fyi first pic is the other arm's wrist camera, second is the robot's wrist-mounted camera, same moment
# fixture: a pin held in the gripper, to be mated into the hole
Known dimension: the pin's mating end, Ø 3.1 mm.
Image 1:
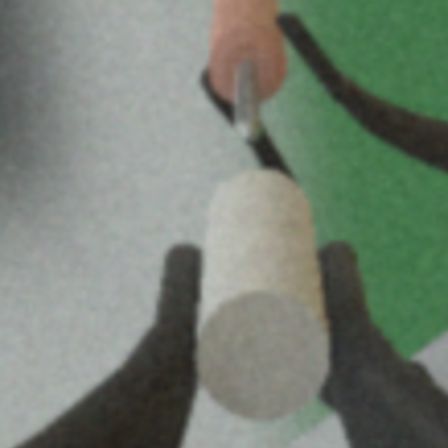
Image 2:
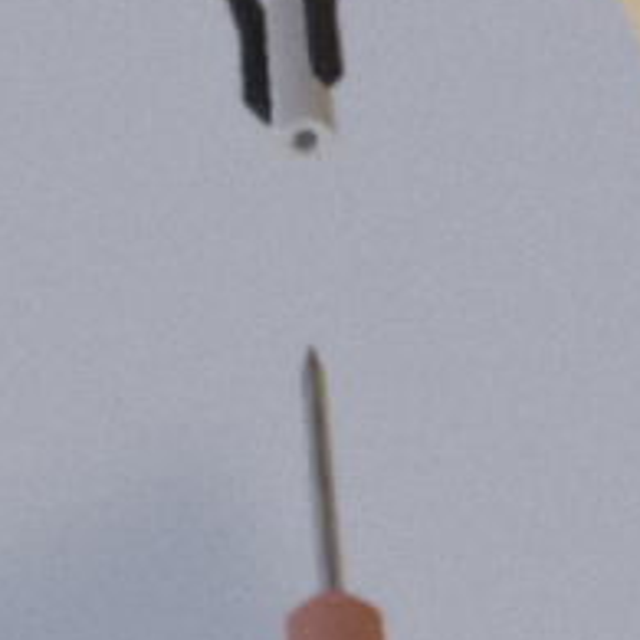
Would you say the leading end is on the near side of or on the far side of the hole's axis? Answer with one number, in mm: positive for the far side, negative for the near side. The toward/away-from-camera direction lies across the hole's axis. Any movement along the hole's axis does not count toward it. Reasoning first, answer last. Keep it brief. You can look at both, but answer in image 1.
Image 1: leading end at x=249, y=136, hole at x=259, y=219
Image 2: leading end at x=310, y=343, hole at x=306, y=141
Let g be the gap along the axis, d the offset away from image 1's camera, and s the offset to the right in image 1
s ≈ -0.9 mm
In image 1 it looks 9.5 mm out along the axis: 0.29 g - 0.96 d - 0.01 s = 9.5
In image 2 it looks 25.9 mm out along the axis: 0.67 g - 0.63 d - 0.4 s = 25.9
Solving: g = 40.3 mm, d = 2.3 mm
So: +2.3
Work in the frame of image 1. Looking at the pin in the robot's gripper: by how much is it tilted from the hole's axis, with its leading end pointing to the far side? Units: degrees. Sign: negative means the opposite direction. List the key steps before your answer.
Leading end at x=249, y=136
50 mm back along its center line: x=247, y=53
If it were straight, that would be at x=249, y=55
The difference has a component of 1.5 px to the near side
At about 6.68 px/mm, that's 1.5 / 6.68 = 0.2 mm
Its back end leans asin(0.2 / 50) = 0° that way
So: 0
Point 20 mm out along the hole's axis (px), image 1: x=258, y=163
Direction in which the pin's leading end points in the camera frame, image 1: [-0.01, 0.09, -1.00]
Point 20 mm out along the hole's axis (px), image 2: x=315, y=237
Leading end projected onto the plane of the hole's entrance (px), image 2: x=292, y=136
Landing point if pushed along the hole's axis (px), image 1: x=249, y=242
